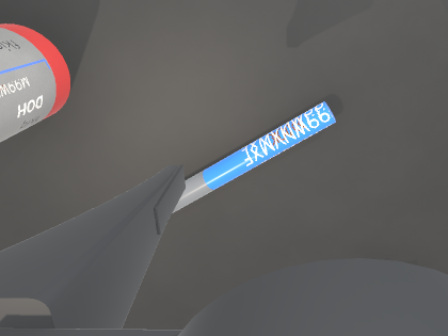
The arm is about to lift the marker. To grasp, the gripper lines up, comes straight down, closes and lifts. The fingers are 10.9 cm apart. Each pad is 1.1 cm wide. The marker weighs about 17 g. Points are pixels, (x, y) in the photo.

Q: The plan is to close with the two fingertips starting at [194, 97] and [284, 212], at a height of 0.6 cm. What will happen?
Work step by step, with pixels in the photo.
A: Way in: clear.
The fingers overlap it by 1.0 cm from their tips.
Width at the pads: 1.5 cm
Once gripped, the pads press on it head-on.
Weight: about 17 g
Center of mass: [243, 160], 0.1 cm horizontally from the middle of where it's gripped
The pads can hold that.
Answer: It's held firmly, and lifts cleanly.
